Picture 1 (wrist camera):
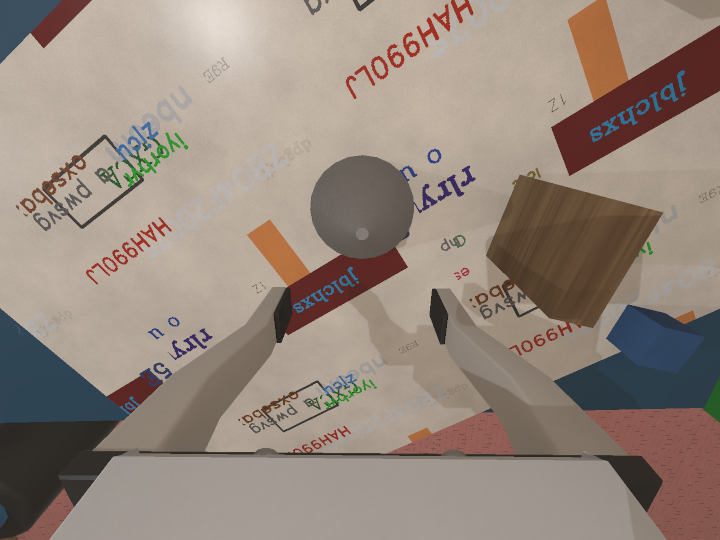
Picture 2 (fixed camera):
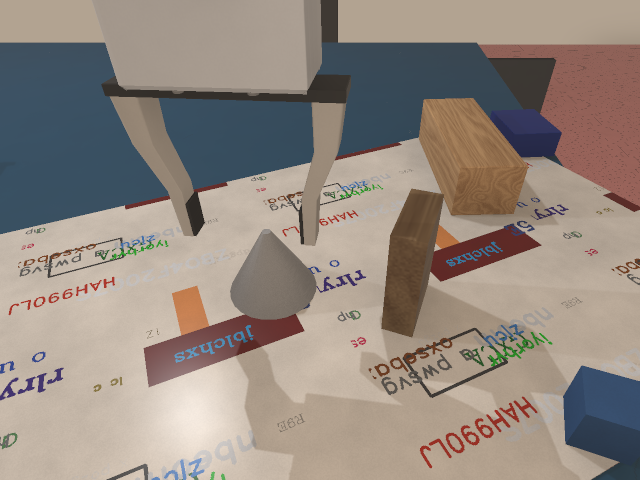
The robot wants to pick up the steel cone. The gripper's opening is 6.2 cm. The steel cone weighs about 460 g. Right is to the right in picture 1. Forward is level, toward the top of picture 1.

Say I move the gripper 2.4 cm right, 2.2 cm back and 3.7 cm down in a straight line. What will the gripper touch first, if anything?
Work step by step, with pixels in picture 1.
Path of the gripper's tip: (360, 301) to (402, 304)
Height above the table: 6.9 cm to 3.2 cm
Nothing is in the way.
Answer: Nothing
